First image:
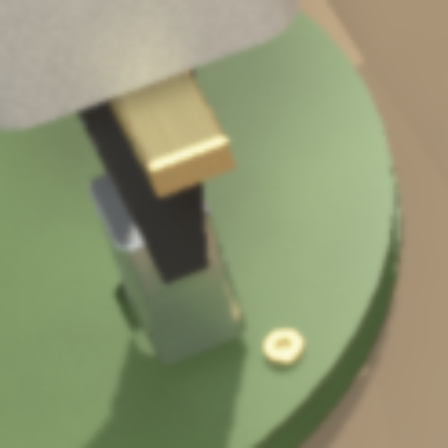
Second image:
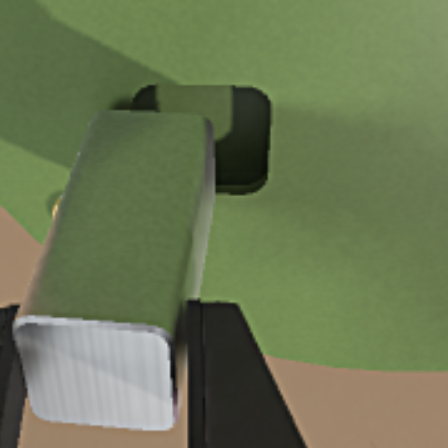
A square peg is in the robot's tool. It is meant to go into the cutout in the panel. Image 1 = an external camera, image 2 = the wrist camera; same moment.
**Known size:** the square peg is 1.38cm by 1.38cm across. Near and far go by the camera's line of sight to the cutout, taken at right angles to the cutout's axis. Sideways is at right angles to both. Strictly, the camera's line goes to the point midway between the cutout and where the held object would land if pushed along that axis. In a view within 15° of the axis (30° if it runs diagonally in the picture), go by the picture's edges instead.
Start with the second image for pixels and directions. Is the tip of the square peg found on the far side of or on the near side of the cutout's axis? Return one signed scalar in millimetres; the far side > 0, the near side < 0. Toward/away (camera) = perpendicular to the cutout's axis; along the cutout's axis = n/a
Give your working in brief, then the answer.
The second image: tip at [154, 159], cutout at [201, 141]
The first image: tip at [189, 316], cutout at [177, 303]
Let g be the gap along the axis, d the offset away from the second image's camera, and s the offset to the right in the second image
s ≈ -5.2 mm
In the second image it looks 2.4 mm out along the axis: 0.61 g + 0.8 d + 0.03 s = 2.4
In the first image it looks 1.0 mm across the axis (right is positive): 1.0 d + 0.01 s = 1.0
Solving: g = 2.8 mm, d = 1.1 mm
=> 1.1
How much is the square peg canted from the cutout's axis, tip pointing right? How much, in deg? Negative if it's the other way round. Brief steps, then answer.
Tip at [154, 159]
30 mm back along its center line: [99, 367]
If it were straight, that would be at [126, 372]
The difference has a component of 27.3 px left
At about 11.44 px/mm, that's 27.3 / 11.44 = 2.4 mm
Its rear end leans asin(2.4 / 30) = 5° that way, so its tip points right
=> 5
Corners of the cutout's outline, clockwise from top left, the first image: [109, 285], [210, 247], [246, 322], [144, 361]
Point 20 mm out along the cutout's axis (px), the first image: [149, 220]
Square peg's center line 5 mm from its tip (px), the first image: [183, 297]
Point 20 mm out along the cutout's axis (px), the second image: [193, 265]
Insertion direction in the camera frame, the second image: [0.05, -0.60, 0.80]
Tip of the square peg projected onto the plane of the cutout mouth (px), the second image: [156, 144]
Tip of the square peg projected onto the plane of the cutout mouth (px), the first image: [193, 327]
